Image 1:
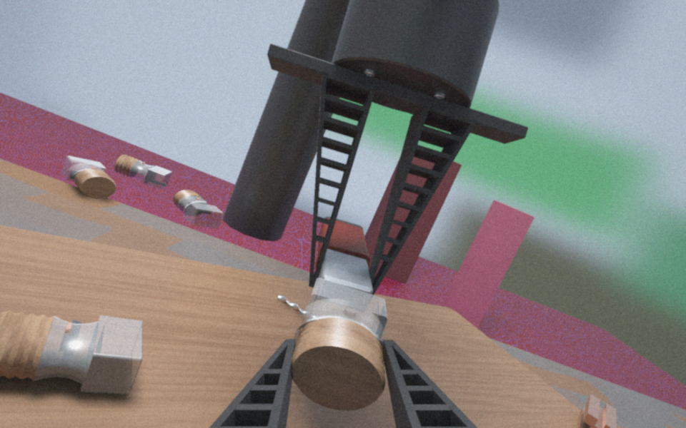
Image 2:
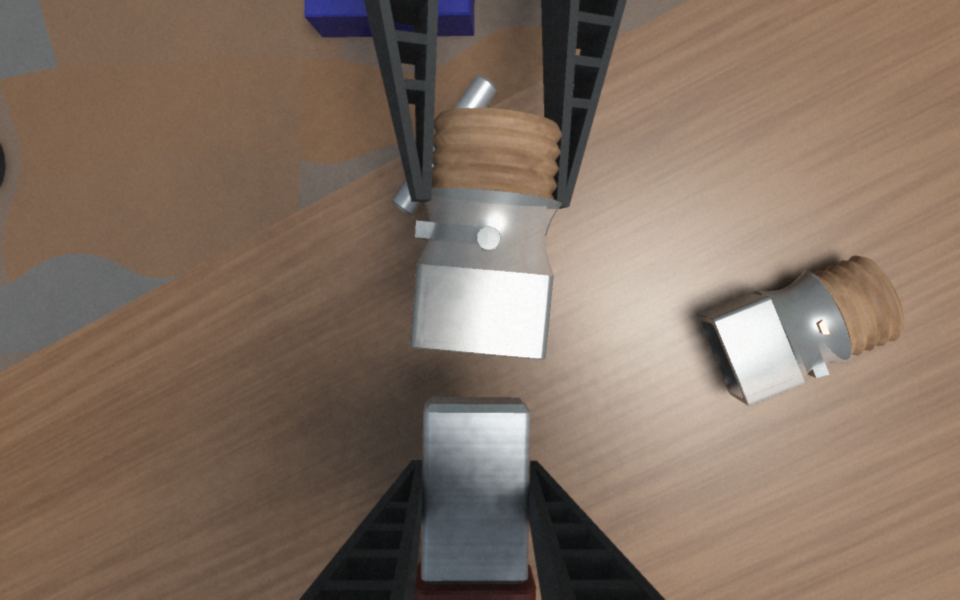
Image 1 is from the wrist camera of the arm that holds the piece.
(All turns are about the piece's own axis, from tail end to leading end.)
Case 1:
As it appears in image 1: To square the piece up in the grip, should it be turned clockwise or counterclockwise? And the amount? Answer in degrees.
counterclockwise, 17 deg
